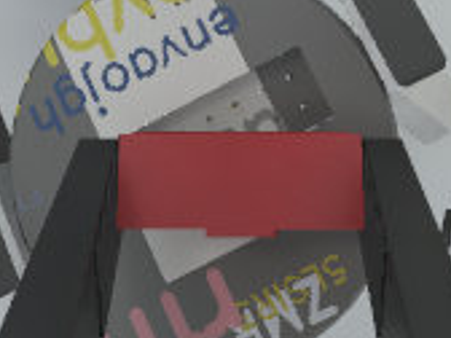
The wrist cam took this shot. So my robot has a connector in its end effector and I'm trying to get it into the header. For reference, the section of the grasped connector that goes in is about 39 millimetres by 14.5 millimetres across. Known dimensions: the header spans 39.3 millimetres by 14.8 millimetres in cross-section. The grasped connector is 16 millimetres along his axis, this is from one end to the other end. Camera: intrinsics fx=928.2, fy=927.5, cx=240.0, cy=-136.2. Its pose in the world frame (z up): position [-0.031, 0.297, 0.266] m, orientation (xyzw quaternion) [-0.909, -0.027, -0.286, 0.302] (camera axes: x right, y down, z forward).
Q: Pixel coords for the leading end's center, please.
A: [240, 172]
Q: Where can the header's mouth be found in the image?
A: [224, 129]
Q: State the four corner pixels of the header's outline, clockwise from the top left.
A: [116, 140], [298, 45], [335, 117], [150, 213]
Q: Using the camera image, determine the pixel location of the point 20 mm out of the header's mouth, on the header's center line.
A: [205, 143]
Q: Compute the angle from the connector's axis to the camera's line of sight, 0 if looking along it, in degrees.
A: 5°
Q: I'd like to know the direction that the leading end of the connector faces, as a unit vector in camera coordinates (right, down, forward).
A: [0.00, 0.23, 0.97]
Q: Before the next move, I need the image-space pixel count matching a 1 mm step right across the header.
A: 5.2
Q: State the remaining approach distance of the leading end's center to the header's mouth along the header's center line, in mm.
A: Hard to tell when looking along the axis: probably 2 to 21 mm. A look from the side would help.
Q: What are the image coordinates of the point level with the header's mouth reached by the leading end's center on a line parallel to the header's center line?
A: [244, 168]
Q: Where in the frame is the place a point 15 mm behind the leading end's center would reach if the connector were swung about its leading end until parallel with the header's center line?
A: [227, 187]
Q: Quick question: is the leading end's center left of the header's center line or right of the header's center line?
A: right
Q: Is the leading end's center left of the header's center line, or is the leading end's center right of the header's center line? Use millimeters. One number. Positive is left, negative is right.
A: -3.7
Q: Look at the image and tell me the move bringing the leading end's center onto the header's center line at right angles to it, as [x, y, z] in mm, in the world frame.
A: [-3.8, 7.1, 0.6]
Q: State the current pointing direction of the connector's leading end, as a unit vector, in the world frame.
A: [0.54, 0.36, -0.76]
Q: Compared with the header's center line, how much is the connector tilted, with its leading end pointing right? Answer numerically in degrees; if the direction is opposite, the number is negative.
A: -8
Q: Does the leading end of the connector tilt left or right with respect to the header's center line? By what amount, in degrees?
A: left, 8°
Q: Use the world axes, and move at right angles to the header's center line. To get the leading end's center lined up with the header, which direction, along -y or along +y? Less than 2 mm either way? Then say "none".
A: +y
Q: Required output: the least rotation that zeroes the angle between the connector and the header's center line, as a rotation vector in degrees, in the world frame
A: [4, -8, -1]
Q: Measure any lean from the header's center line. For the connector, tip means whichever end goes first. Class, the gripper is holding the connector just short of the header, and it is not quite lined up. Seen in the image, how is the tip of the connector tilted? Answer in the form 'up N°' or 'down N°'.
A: down 4°
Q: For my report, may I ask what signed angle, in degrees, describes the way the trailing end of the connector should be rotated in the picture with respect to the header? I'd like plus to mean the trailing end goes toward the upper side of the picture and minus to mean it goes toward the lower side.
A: -4°
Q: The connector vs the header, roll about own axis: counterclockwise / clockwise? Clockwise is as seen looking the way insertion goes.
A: clockwise
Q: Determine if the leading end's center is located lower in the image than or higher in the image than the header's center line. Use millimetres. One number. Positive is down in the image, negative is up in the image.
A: 7.1
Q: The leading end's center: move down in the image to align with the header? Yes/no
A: no
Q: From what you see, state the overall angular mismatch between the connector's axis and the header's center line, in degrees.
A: 9°
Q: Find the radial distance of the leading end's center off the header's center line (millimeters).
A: 8.0 mm
